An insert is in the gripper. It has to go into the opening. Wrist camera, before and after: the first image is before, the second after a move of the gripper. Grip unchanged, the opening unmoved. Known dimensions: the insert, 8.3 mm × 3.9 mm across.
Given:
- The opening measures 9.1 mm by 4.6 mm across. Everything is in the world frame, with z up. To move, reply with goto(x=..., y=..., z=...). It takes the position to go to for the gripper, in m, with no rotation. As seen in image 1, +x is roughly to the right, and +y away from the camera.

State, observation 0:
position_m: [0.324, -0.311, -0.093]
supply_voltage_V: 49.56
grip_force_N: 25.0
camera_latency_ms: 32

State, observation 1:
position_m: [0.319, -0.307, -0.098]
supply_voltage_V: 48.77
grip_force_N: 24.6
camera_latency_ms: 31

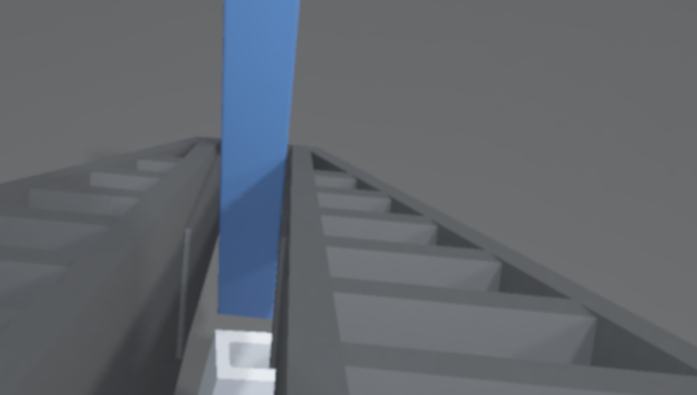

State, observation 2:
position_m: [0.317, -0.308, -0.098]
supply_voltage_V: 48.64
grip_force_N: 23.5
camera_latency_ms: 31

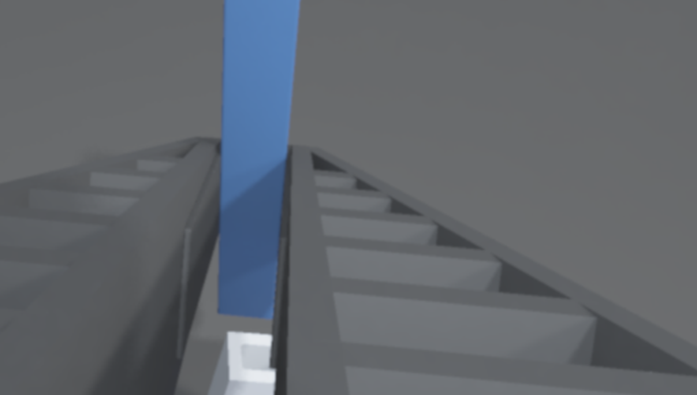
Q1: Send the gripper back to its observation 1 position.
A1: goto(x=0.319, y=-0.307, z=-0.098)
